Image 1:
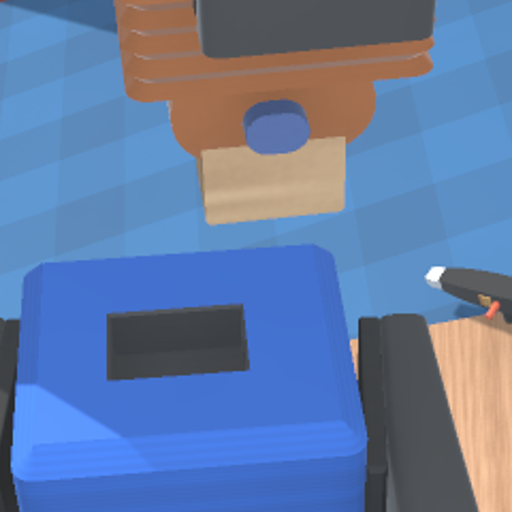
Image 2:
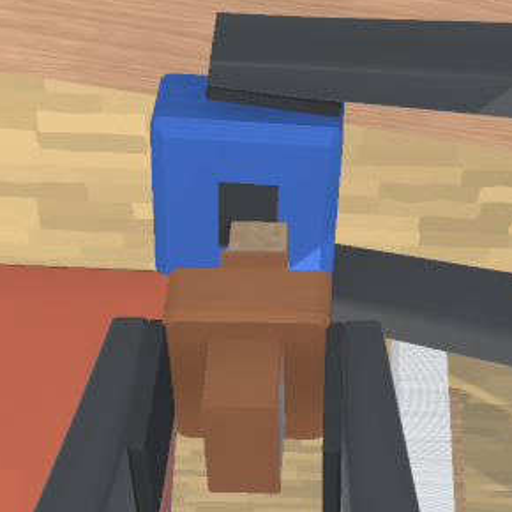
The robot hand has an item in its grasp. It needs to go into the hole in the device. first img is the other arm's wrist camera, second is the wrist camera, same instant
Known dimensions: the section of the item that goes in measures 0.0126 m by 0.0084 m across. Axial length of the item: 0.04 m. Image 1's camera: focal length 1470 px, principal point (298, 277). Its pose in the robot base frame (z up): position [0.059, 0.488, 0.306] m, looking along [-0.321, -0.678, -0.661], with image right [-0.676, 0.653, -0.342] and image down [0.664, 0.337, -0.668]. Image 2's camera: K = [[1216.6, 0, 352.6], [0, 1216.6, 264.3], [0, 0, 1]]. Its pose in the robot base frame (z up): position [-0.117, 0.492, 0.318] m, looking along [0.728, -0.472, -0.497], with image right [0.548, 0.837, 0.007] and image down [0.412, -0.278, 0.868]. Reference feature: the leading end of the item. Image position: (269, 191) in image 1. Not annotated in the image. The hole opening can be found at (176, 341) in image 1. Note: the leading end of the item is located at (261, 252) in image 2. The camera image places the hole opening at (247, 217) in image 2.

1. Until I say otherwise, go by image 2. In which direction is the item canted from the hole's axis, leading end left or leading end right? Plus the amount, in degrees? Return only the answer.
0°
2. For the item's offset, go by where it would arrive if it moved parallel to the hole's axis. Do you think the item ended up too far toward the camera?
Yes
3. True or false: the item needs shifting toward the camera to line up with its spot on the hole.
False
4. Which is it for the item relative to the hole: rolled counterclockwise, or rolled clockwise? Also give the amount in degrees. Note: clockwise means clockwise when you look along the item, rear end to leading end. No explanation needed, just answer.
Counterclockwise, 3°
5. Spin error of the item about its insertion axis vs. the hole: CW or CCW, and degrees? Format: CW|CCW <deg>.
CCW 3
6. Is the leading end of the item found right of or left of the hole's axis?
Right
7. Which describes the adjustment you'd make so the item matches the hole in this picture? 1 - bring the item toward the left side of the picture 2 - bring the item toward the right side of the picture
1
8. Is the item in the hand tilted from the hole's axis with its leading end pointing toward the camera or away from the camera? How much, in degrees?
0°
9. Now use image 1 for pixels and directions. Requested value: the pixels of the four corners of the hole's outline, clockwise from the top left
(109, 315), (240, 305), (246, 368), (109, 378)
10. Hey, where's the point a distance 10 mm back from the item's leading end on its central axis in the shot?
(266, 101)
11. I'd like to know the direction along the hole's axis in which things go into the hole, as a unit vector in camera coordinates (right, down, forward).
[0.01, 0.76, 0.65]
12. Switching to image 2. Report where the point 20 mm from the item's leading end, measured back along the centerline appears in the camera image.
(252, 341)
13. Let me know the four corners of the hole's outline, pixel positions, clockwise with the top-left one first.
(220, 183), (276, 187), (274, 249), (219, 246)
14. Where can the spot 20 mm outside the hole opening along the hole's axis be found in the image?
(239, 293)
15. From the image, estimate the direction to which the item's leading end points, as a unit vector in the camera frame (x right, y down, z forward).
[0.00, -0.65, 0.76]
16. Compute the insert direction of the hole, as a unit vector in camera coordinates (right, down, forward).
[0.00, -0.65, 0.76]
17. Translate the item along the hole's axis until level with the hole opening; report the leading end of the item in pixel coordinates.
(268, 172)
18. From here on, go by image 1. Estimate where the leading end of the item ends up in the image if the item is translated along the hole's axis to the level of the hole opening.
(274, 356)
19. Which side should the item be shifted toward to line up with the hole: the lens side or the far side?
the far side
